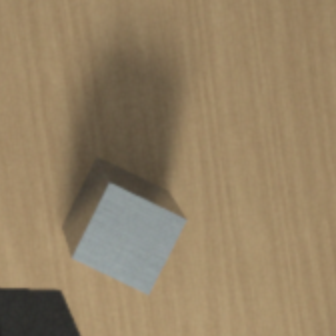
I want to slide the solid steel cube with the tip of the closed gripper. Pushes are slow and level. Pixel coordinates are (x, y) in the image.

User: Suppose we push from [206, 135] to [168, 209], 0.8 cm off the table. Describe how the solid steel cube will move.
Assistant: It slides, and turns clockwise by about 30° (seen from above).

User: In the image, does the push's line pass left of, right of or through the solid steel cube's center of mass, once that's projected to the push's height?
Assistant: Right of it

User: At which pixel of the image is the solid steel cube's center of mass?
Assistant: [121, 223]

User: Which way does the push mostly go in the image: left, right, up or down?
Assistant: down
